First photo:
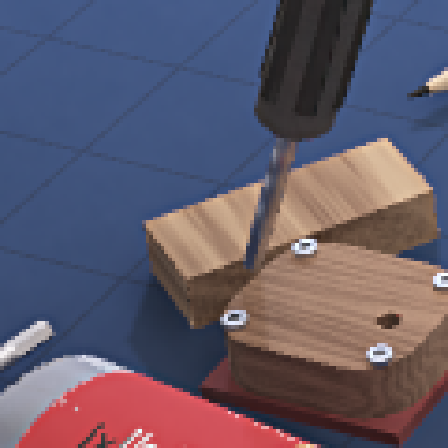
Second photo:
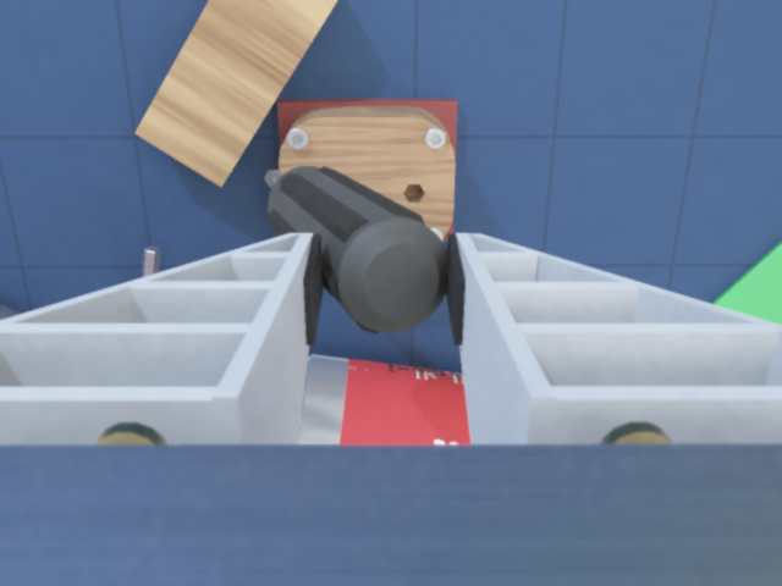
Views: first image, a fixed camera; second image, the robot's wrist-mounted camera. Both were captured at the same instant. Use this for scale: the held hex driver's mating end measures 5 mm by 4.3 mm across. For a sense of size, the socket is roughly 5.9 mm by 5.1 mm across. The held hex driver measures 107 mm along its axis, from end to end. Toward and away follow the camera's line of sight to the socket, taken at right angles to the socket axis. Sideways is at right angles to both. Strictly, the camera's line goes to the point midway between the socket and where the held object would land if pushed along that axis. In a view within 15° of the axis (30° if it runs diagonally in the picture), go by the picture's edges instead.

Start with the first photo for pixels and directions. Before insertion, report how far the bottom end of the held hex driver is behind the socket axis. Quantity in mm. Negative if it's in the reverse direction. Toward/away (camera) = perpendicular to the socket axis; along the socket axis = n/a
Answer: 26.9
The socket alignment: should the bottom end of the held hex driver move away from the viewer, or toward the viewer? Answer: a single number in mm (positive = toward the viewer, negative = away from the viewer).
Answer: 26.9
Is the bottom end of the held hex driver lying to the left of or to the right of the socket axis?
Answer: left
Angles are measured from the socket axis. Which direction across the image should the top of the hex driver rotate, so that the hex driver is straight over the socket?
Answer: Left
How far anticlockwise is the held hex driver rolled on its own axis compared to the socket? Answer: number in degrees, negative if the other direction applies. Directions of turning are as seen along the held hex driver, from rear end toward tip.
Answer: 0
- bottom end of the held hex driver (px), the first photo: (252, 264)
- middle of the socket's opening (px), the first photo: (388, 320)
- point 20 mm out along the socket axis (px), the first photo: (378, 248)
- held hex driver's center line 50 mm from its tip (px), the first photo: (301, 91)
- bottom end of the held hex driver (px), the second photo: (273, 178)
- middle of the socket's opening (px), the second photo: (414, 193)
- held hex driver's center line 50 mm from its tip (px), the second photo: (314, 210)
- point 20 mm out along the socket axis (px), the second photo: (416, 217)
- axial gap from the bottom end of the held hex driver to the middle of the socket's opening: 1.9 mm
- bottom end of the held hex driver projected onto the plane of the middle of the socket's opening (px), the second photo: (274, 176)
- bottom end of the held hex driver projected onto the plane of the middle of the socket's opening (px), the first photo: (253, 271)
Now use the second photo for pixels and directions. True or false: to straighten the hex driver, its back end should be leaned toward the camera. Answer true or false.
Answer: false
